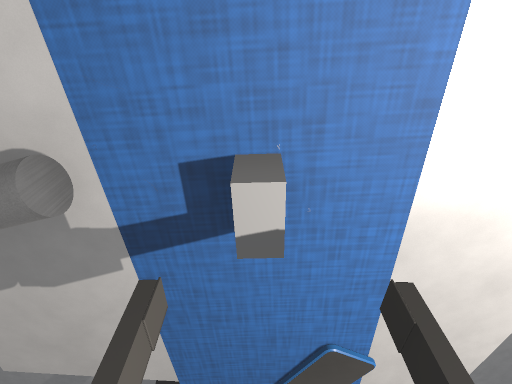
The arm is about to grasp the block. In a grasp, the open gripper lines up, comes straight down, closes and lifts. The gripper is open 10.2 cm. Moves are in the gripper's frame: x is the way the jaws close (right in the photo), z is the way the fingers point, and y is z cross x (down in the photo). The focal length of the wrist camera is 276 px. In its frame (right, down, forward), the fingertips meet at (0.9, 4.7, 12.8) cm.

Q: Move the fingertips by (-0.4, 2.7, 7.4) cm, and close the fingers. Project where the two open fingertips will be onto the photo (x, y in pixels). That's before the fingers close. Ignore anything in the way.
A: (193, 234) and (330, 235)

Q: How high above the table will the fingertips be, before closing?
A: 1.5 cm

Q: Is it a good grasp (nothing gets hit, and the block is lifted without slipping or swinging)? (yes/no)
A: yes

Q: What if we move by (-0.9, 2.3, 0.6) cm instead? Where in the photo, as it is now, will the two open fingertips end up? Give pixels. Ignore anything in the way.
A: (156, 312) and (351, 314)

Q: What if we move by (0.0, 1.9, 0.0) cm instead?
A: (169, 317) and (374, 319)
